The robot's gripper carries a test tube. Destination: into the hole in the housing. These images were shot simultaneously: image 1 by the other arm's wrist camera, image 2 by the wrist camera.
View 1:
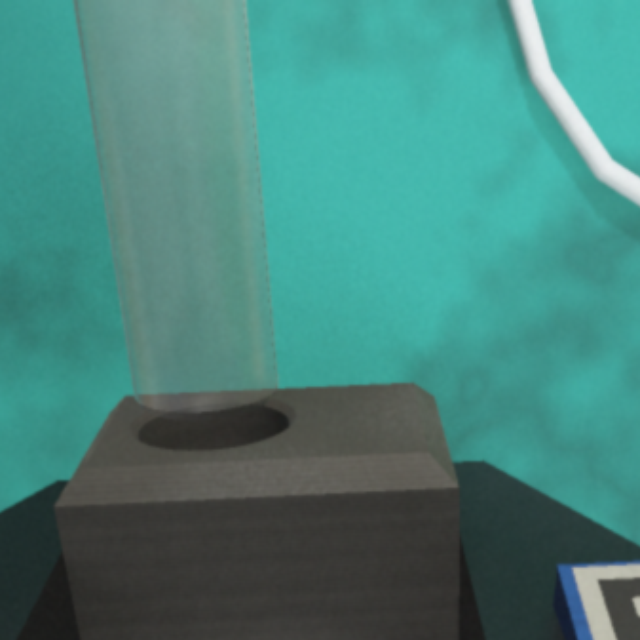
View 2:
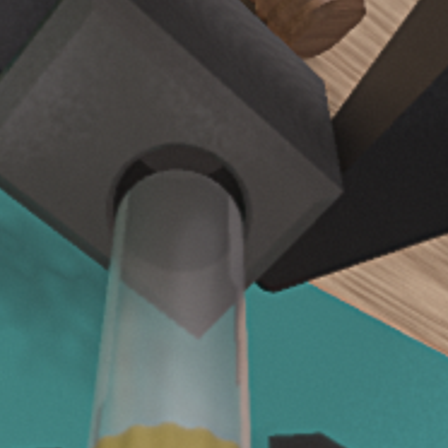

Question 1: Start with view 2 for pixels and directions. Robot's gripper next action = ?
It's lined up and straight, so push it straight in.

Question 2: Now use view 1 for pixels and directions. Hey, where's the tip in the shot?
(208, 398)

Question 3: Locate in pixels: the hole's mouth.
(213, 420)

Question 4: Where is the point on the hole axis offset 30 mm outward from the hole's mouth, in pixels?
(172, 68)

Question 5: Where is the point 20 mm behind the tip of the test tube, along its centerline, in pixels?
(181, 171)

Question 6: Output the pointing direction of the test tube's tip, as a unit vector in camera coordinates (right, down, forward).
[0.03, 0.89, 0.46]

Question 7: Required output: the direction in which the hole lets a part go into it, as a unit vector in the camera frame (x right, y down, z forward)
[0.03, 0.89, 0.46]

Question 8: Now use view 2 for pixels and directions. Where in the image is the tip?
(179, 226)

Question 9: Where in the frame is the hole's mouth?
(179, 214)

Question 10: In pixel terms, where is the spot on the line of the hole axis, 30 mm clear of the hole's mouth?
(172, 361)

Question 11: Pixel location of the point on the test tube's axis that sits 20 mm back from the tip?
(175, 321)

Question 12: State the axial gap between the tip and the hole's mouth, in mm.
2.1

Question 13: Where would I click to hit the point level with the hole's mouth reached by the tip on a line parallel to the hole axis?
(179, 218)

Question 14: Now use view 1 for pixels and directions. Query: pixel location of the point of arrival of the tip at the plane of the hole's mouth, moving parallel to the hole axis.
(210, 419)
